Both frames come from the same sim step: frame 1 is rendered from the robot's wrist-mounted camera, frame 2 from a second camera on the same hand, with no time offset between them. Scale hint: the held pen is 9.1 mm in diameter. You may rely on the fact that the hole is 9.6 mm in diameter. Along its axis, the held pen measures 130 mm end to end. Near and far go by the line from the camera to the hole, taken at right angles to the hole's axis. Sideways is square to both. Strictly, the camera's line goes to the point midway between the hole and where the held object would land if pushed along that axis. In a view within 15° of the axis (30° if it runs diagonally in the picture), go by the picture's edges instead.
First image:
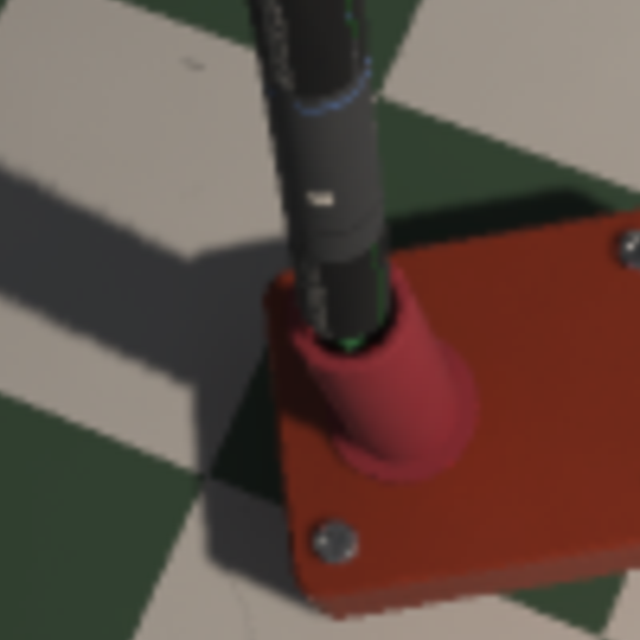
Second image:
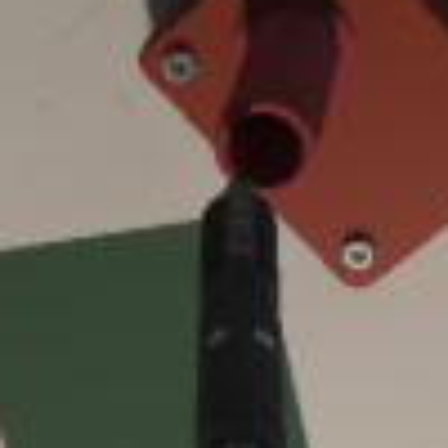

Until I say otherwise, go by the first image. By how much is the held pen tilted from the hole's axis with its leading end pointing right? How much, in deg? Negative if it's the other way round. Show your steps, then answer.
Leading end at (351, 346)
50 mm back along its center line: (325, 148)
If it were straight, that would be at (259, 188)
The difference has a component of 77.1 px right
At about 11.67 px/mm, that's 77.1 / 11.67 = 6.6 mm
Its back end leans asin(6.6 / 50) = 8° that way, so its leading end points left
Answer: -8

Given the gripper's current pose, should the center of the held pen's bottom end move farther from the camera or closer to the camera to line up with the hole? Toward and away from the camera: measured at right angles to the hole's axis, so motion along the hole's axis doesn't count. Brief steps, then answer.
The first image: leading end at (351, 346), hole at (347, 308)
The second image: leading end at (238, 174), hole at (264, 149)
Let g be the gap along the axis, d the offset away from the first image's camera, and s the offset to the right in the first image
s ≈ -1.5 mm
In the first image it looks -3.5 mm out along the axis: 0.32 g + 0.95 d + 0.01 s = -3.5
In the second image it looks 4.0 mm out along the axis: 0.37 g - 0.92 d + 0.15 s = 4.0
Solving: g = 1.3 mm, d = -4.1 mm
Answer: Farther

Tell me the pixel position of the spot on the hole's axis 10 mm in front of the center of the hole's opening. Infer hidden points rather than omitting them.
(331, 279)

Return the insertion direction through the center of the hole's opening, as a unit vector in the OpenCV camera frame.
[0.11, 0.46, 0.88]

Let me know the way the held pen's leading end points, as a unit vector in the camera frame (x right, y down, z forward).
[0.00, 0.53, 0.85]

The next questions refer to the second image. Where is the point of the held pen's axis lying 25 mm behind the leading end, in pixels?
(239, 264)

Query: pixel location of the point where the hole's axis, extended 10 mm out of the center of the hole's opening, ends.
(255, 178)

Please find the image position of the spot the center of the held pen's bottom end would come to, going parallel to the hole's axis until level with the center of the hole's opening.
(239, 170)

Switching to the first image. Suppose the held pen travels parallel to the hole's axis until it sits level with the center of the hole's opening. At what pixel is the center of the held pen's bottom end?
(353, 350)
